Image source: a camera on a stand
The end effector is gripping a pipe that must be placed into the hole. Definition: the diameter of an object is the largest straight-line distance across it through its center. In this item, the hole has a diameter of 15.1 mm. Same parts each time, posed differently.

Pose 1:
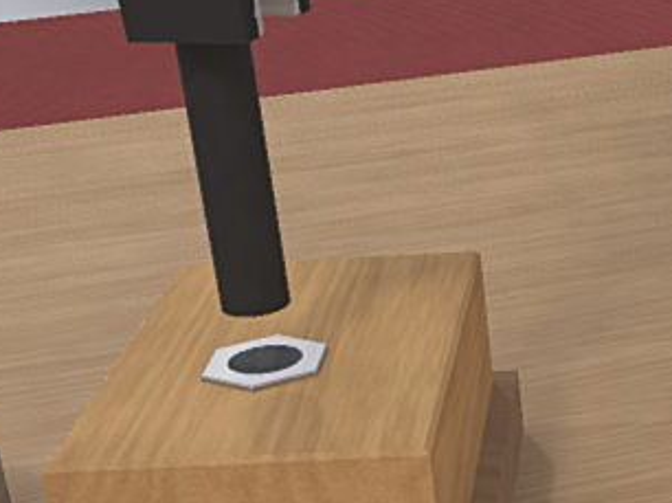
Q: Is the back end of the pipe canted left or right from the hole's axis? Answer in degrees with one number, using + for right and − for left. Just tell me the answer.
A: 0.0

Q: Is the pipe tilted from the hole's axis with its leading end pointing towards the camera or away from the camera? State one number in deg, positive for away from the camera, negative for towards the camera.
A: 0.0

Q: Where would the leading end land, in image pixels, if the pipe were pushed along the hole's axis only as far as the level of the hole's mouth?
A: (265, 359)

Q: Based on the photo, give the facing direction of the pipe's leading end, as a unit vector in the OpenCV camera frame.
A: [0.05, 0.89, 0.46]

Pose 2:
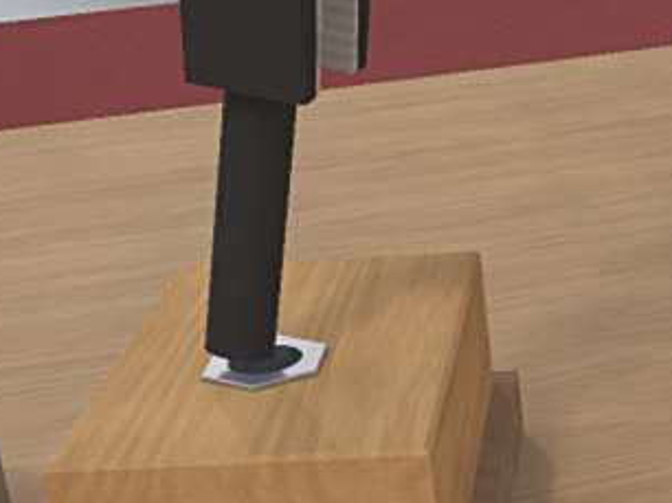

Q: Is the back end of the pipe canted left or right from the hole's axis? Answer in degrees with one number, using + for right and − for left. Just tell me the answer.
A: 13.4

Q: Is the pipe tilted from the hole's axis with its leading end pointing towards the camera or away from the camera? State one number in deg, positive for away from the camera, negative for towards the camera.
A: -2.4

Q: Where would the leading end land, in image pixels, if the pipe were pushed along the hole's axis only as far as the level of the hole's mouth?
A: (242, 366)

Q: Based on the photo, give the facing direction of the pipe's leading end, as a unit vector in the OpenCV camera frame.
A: [-0.17, 0.92, 0.36]

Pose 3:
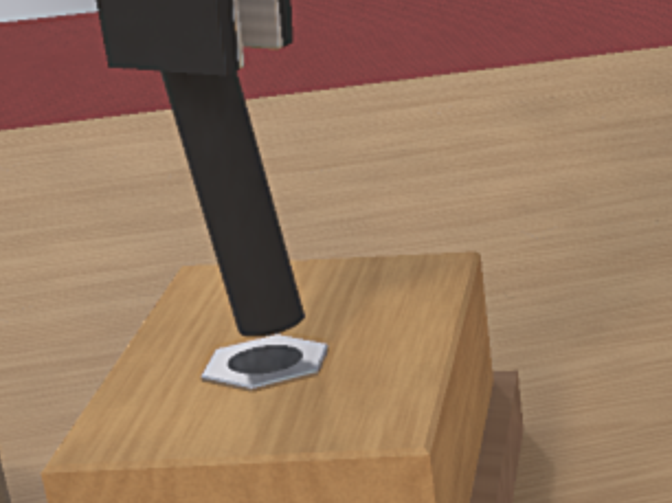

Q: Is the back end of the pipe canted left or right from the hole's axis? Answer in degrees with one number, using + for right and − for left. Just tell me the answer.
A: -6.4

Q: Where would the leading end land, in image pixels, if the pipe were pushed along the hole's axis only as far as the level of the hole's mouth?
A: (276, 352)

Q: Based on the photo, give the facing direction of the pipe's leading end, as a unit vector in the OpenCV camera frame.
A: [0.16, 0.87, 0.48]

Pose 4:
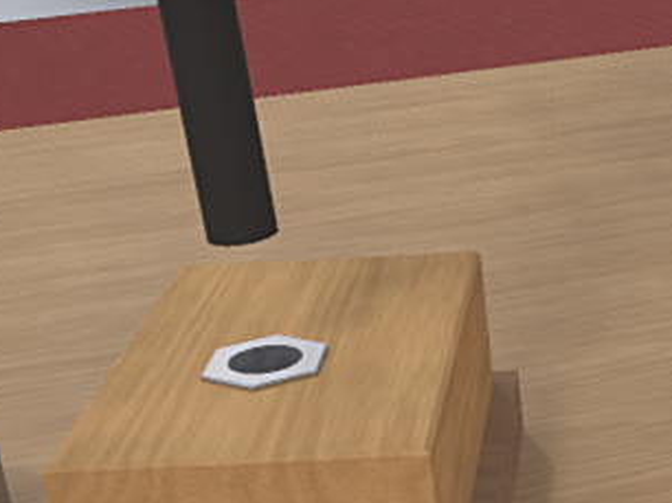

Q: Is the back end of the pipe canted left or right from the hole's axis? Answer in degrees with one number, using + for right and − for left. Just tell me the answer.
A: -1.7

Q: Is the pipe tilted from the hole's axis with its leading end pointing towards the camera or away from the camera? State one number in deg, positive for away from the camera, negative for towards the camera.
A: -1.4

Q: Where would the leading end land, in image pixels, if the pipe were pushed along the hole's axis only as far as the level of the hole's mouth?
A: (264, 366)

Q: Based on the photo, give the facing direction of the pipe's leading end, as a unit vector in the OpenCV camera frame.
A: [0.08, 0.89, 0.44]

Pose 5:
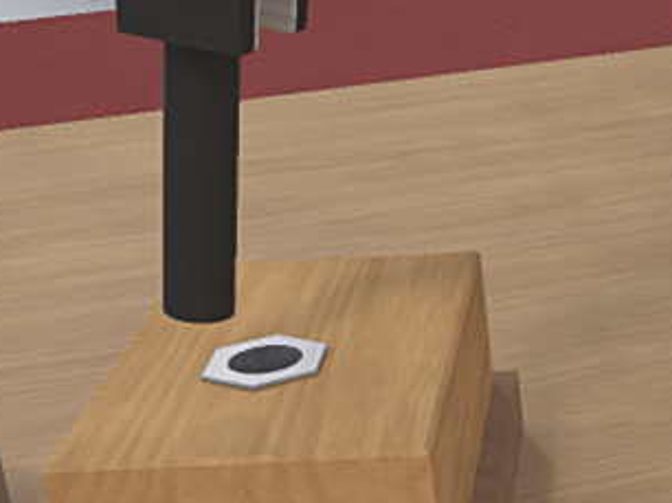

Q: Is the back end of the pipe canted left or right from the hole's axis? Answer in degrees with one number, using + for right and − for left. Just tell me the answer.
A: 9.9

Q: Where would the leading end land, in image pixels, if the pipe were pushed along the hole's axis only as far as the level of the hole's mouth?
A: (210, 374)

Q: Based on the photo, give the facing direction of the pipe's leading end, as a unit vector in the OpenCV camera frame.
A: [-0.13, 0.88, 0.45]

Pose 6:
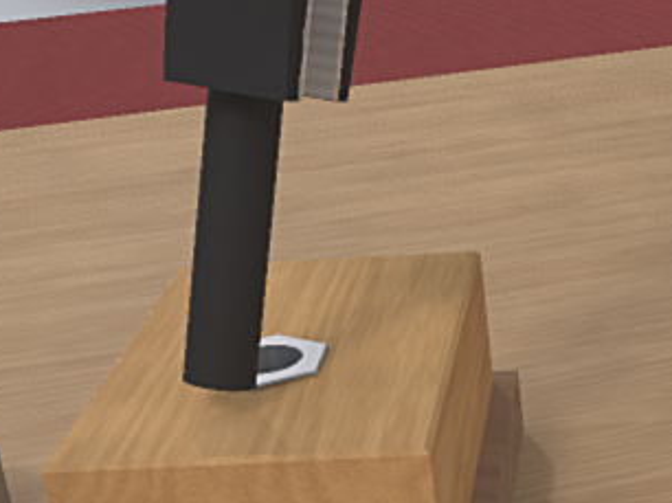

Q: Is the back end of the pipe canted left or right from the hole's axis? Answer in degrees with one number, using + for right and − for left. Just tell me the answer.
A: 14.5

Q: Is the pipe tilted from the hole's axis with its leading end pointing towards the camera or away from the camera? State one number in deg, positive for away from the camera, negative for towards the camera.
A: -9.6

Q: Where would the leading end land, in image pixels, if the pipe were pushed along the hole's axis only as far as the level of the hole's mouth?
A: (223, 403)

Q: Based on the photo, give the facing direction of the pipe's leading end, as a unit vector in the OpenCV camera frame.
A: [-0.15, 0.96, 0.24]

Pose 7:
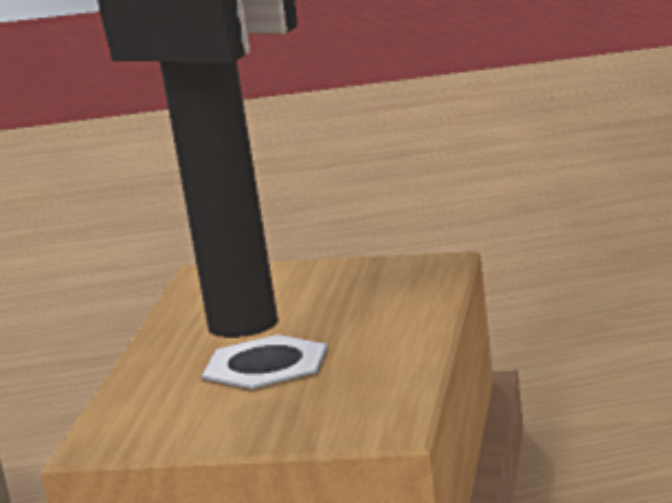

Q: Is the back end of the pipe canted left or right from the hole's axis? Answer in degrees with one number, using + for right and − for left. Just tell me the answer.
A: 0.0

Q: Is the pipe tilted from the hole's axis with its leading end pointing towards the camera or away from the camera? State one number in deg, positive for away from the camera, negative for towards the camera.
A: 0.0

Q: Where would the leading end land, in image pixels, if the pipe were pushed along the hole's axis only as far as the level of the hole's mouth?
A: (251, 371)

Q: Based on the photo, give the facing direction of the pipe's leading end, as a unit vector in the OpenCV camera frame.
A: [0.05, 0.89, 0.46]

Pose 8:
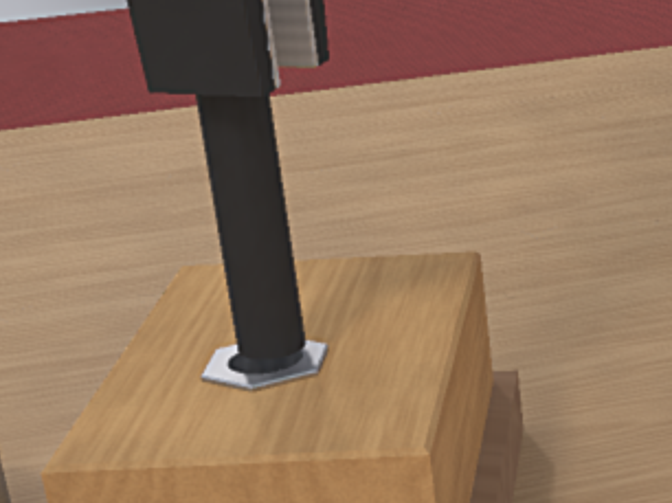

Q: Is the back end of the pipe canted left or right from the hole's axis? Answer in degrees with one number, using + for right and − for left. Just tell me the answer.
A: 0.4

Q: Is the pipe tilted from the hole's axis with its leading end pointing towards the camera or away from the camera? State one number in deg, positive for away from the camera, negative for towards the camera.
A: -0.2

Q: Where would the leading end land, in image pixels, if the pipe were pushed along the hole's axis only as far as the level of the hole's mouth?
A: (273, 353)

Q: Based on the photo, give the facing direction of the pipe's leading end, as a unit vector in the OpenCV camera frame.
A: [0.04, 0.89, 0.45]
